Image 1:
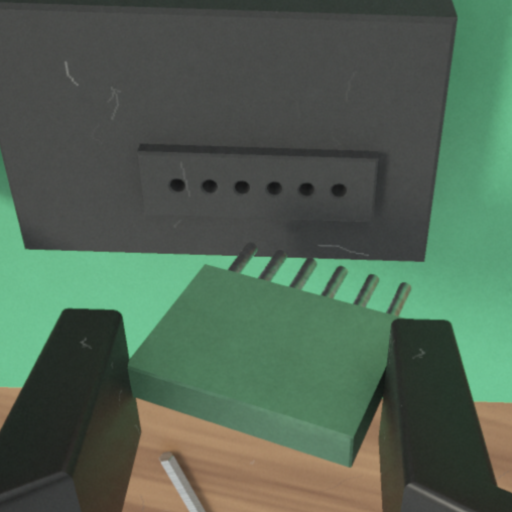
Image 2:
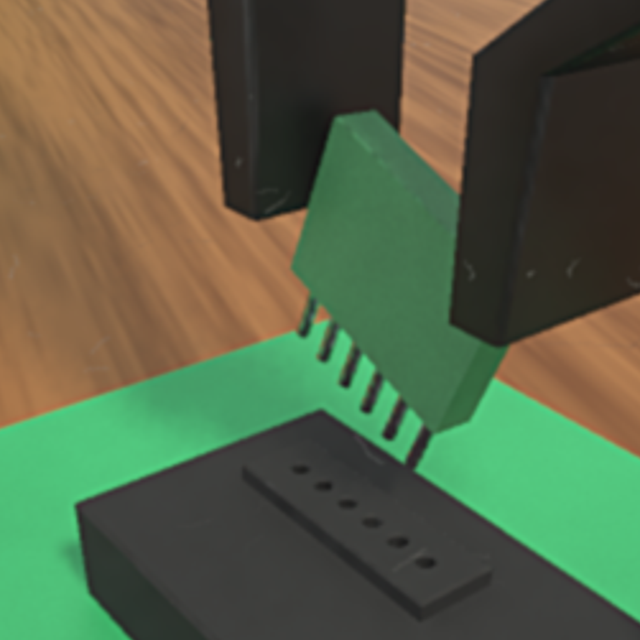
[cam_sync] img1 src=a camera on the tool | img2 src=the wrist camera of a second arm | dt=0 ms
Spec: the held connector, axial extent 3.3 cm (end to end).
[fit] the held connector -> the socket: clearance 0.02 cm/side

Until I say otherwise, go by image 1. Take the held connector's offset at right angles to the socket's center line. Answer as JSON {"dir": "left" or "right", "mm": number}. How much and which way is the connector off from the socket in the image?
{"dir": "right", "mm": 11.5}
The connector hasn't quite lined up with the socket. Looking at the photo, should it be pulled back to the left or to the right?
It should be pulled back to the left.
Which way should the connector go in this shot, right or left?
It should go left.
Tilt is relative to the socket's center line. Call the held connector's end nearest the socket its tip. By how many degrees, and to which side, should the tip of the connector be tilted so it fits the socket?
20° to the left
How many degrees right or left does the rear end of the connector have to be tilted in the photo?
20° right.
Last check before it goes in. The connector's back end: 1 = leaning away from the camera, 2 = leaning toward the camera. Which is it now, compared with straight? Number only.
1
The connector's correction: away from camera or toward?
Toward the camera.
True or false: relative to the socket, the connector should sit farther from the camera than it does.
False
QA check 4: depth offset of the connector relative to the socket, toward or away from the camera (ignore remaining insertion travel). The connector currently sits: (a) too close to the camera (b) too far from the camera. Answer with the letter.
b
